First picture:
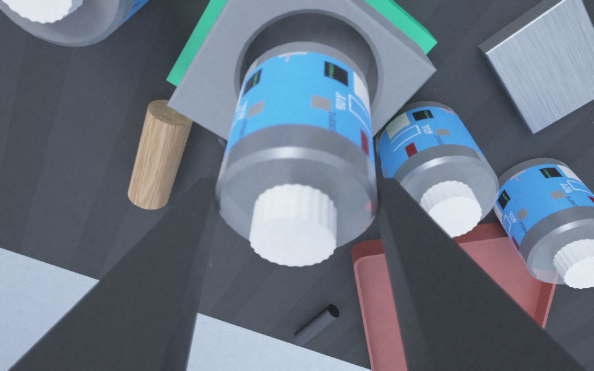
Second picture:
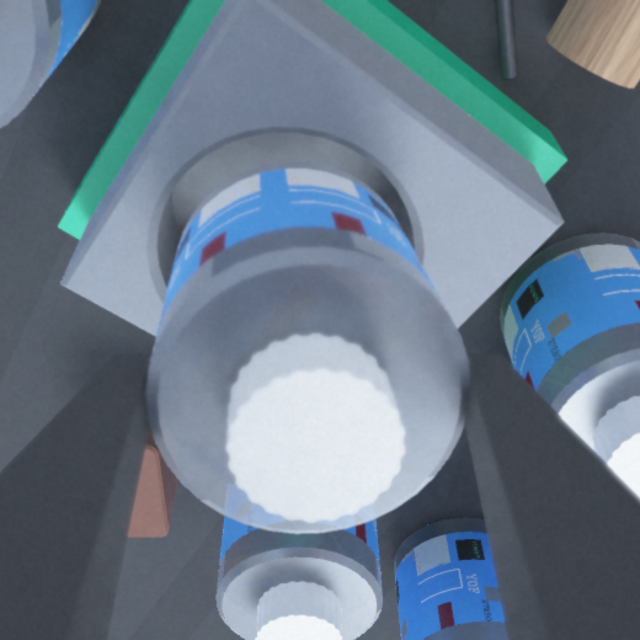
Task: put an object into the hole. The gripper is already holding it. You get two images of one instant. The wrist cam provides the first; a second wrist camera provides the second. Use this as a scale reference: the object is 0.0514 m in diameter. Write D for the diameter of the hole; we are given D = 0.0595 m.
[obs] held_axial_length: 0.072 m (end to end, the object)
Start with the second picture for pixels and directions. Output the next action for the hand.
Swing the object's rear end 3° left and 11° farther from the camera, pivoting on its leading end. Then guide it straight in.
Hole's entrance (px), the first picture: x=308, y=87
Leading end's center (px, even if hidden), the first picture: x=305, y=96
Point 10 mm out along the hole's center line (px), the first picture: x=309, y=97
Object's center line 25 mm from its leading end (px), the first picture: x=301, y=137
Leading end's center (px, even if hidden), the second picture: x=292, y=275
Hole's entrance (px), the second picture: x=285, y=261
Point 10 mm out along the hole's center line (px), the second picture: x=284, y=283
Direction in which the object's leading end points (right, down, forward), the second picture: [-0.06, -0.44, 0.89]
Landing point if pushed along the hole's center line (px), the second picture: x=293, y=257
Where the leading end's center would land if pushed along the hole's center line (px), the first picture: x=304, y=88
